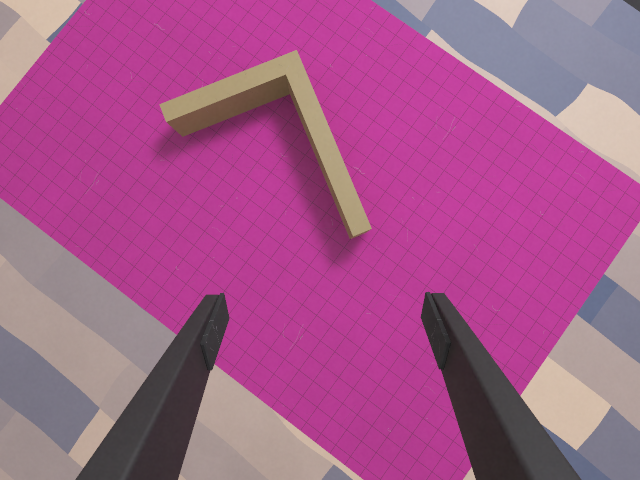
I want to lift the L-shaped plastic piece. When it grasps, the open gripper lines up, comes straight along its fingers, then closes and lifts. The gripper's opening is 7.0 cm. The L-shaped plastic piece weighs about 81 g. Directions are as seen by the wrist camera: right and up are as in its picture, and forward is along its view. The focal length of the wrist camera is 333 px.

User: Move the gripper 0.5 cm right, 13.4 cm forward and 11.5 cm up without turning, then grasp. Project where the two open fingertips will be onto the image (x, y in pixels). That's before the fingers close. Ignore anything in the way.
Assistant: (283, 119) and (375, 118)

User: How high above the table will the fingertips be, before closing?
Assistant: 1.0 cm

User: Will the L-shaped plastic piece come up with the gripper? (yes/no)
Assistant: yes
